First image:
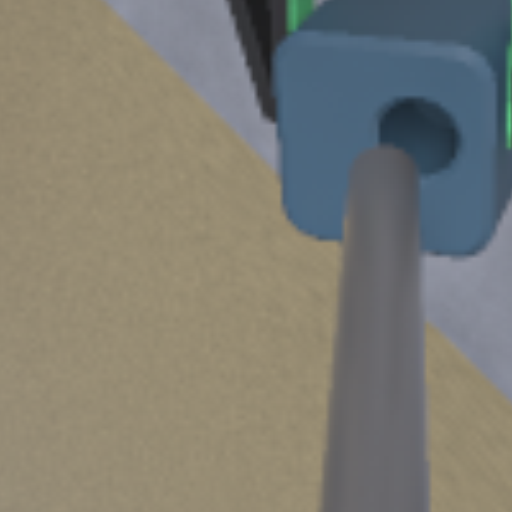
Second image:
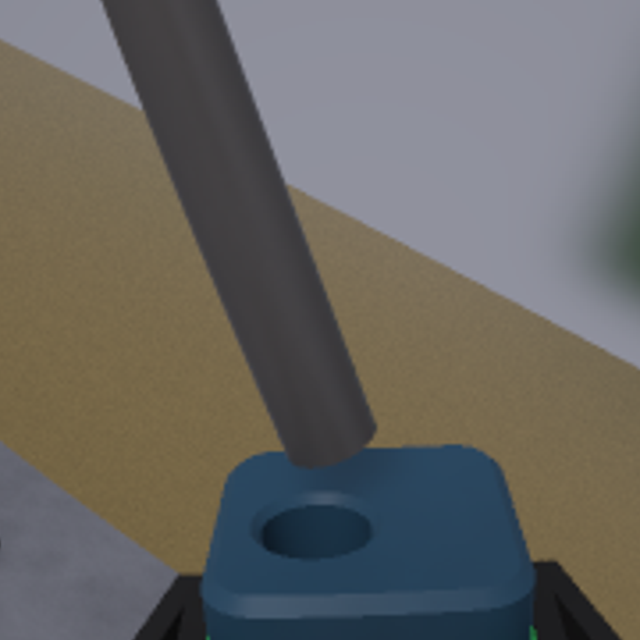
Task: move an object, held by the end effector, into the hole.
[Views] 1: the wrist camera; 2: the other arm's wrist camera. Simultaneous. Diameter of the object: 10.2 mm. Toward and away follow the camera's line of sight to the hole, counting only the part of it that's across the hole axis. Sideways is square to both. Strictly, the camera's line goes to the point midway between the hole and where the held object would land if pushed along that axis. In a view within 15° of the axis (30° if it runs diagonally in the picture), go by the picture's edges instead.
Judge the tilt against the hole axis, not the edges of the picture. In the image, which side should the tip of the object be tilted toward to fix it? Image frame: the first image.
Right
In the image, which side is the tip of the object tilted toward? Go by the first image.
Left
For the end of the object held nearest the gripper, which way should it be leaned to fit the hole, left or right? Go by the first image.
left
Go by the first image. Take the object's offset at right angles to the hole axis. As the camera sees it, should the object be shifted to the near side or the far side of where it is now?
the near side
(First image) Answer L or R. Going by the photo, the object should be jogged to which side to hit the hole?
R
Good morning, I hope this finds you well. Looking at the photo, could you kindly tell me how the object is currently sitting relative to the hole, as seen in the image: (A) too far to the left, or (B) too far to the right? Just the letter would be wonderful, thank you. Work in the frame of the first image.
A
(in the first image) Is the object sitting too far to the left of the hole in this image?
Yes
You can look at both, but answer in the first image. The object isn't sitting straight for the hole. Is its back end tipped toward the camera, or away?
Toward
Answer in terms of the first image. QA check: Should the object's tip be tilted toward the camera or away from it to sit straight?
The tip should be tilted 13° toward the camera.
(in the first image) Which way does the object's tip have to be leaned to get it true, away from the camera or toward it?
Toward
